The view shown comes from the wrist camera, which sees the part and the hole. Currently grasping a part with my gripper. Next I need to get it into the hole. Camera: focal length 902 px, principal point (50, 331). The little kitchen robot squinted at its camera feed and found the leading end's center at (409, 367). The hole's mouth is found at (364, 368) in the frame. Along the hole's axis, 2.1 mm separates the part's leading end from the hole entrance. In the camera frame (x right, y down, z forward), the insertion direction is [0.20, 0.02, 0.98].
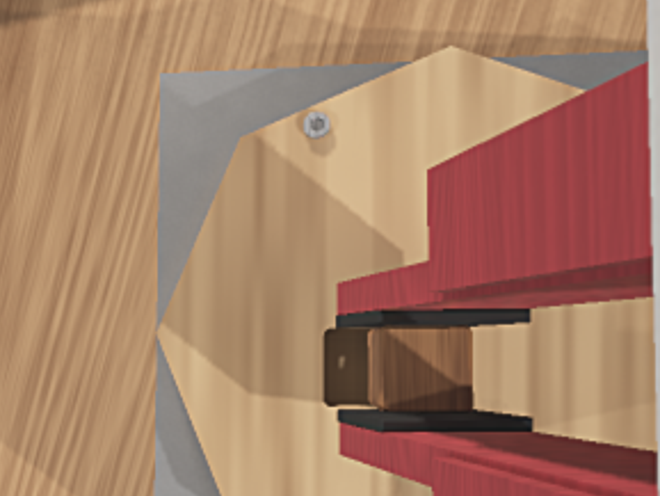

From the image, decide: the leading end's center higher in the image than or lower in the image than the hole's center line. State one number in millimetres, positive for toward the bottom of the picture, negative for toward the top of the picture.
0

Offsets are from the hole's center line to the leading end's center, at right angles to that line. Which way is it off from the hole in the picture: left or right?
Right

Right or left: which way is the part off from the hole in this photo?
It's off to the right.

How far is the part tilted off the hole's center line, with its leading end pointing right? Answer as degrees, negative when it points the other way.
3

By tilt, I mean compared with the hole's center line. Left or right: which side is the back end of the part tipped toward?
Left

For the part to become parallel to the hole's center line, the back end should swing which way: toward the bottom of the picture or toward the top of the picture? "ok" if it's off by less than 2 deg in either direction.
ok

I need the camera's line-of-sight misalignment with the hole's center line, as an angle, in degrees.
7

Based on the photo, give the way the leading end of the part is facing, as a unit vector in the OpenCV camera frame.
[0.25, 0.02, 0.97]

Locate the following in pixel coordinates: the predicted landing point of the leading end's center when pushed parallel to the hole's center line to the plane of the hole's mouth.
(407, 367)

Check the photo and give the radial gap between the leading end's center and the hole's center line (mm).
8
